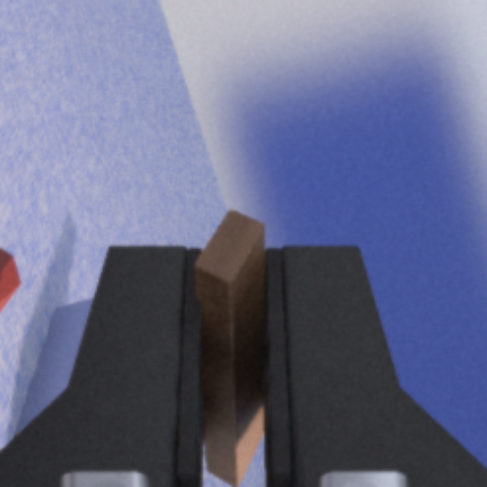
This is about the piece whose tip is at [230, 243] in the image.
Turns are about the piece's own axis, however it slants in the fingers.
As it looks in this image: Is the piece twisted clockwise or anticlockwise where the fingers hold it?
Clockwise

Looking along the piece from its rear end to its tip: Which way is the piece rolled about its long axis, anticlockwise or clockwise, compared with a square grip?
Anticlockwise

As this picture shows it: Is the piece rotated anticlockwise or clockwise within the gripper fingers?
Clockwise
